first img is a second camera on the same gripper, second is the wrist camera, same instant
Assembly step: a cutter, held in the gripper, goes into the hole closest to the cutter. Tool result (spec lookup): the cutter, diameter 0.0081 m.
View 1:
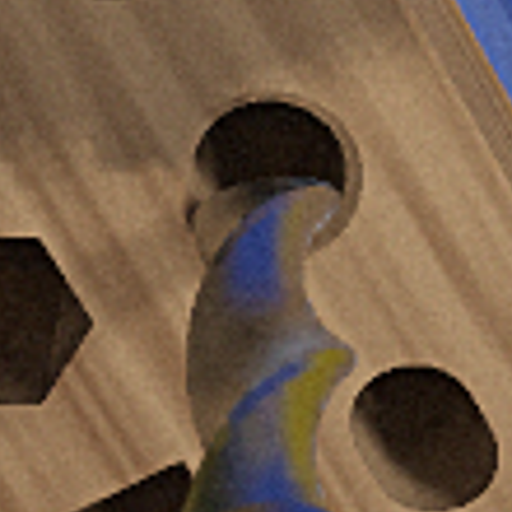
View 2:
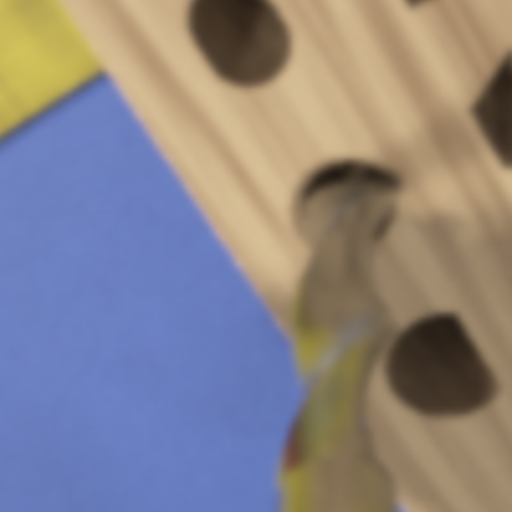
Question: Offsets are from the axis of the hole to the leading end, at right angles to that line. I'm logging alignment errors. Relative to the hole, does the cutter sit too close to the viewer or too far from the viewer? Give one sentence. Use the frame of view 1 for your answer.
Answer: It sits too far from the viewer.
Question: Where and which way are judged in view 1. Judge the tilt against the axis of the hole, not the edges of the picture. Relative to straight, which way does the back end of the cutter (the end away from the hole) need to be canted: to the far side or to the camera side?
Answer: Far side
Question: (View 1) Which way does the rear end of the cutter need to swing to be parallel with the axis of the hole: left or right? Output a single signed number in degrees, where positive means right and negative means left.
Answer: -1
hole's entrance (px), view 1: (269, 178)
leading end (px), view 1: (266, 210)
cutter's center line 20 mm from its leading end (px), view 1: (271, 367)
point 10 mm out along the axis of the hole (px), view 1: (268, 254)
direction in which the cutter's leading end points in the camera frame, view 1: [0.05, -0.35, 0.94]
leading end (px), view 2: (350, 201)
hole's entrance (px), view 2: (349, 209)
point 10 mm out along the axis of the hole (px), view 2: (348, 267)
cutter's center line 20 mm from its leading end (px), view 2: (344, 332)
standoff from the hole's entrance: 0.1 cm
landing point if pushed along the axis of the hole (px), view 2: (351, 194)
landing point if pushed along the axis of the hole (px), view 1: (266, 201)
